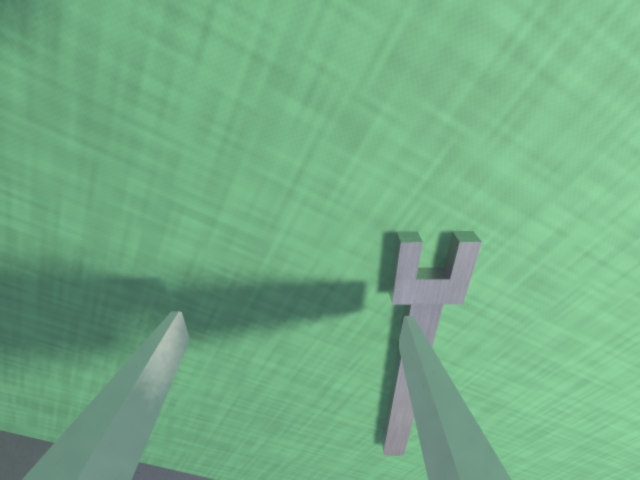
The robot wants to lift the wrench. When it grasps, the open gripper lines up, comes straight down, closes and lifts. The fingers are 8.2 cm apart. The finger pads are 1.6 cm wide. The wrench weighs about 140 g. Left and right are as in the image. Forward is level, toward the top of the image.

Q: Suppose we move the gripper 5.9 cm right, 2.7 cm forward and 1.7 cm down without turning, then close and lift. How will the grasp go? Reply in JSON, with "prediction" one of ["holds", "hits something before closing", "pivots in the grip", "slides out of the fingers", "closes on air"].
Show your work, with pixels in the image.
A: Open fingertips: (341, 240) and (557, 245)
Their height above the table: 0.2 cm
Way in: clear.
The fingers overlap it by 0.5 cm from their tips.
Width at the pads: 2.8 cm
Once gripped, the pads press on it head-on.
Weight: about 140 g
Center of mass: (411, 361), 6.7 cm horizontally from the middle of where it's gripped
The pads can hold that.
Answer: {"prediction": "holds"}
